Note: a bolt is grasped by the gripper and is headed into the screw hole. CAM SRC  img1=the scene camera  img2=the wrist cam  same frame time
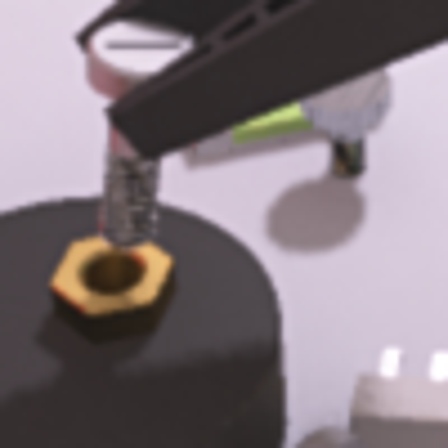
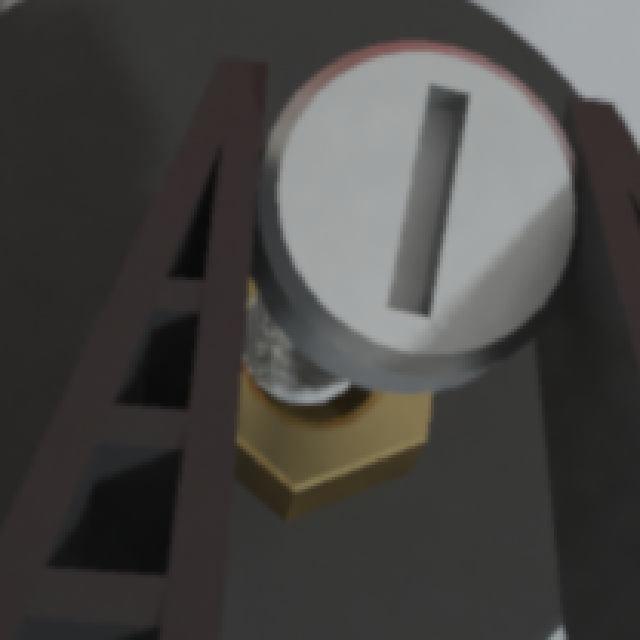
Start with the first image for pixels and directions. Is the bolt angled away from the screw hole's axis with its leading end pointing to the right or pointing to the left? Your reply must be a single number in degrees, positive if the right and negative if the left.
-9
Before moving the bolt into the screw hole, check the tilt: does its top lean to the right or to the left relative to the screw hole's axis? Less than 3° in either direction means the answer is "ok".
right
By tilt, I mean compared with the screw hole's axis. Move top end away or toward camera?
toward
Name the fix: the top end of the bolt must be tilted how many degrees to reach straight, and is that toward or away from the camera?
7 degrees toward the camera
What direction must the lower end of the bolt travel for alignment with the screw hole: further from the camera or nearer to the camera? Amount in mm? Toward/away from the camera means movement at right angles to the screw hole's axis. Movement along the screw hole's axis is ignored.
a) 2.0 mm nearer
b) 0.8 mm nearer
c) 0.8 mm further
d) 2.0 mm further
d
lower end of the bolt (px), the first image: (126, 235)
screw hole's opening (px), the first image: (112, 271)
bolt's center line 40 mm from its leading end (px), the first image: (139, 83)
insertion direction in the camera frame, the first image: [-0.08, 0.78, 0.63]
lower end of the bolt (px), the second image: (302, 338)
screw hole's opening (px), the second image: (318, 350)
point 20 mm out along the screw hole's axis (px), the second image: (343, 268)
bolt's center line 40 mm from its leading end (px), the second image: (398, 231)
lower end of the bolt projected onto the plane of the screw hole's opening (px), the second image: (289, 385)
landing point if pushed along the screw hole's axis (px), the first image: (131, 274)
